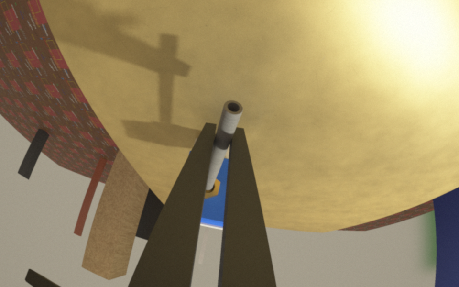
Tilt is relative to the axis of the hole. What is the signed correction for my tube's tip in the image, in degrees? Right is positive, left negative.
5°
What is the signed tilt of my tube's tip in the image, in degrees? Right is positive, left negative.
-5°
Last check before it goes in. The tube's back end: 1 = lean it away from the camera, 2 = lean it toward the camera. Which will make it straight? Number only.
2
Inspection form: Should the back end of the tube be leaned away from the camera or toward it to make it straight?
The back end should be leaned 4° toward the camera.
